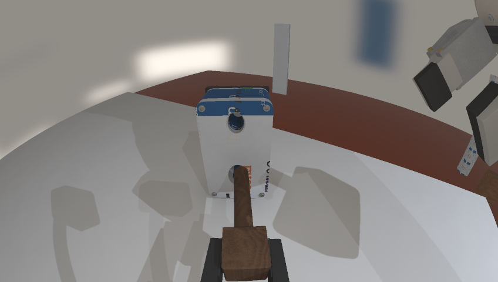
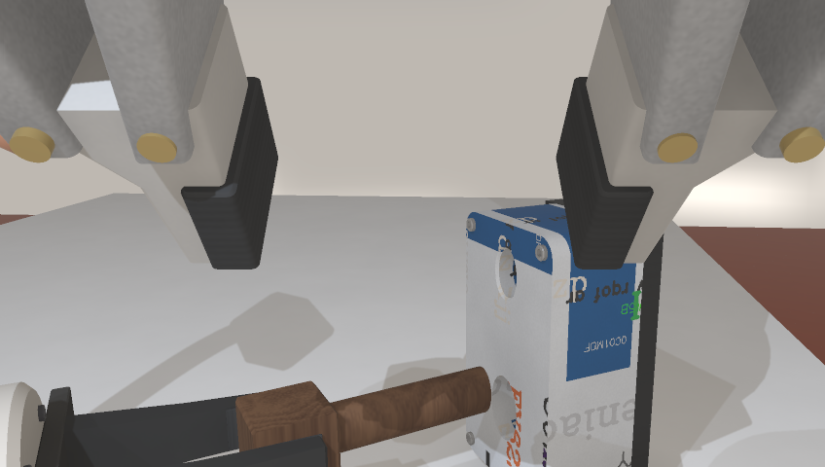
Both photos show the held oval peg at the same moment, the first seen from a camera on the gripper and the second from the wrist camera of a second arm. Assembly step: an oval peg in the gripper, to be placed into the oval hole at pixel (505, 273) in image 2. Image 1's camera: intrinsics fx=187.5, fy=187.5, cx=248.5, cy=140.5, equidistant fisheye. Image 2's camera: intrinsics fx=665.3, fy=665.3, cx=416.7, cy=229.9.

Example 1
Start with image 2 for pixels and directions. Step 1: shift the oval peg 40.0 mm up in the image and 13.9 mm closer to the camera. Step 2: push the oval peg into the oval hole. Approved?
No. Swing the oval peg's back end 3° farther from the camera, pivoting on its tip. Then make that move, and guide it straight in.
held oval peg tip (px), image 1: (241, 174)
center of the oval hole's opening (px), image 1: (235, 123)
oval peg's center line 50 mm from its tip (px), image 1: (243, 222)
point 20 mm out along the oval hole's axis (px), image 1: (233, 136)
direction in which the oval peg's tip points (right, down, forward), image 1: [-0.06, -0.52, 0.85]
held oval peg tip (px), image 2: (482, 389)
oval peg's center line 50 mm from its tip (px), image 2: (357, 422)
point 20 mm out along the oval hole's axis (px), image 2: (457, 280)
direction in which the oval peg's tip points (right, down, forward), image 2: [0.89, -0.12, 0.44]
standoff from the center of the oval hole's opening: 11.7 mm
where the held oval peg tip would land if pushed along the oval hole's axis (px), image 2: (509, 383)
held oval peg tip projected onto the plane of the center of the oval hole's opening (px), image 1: (241, 165)
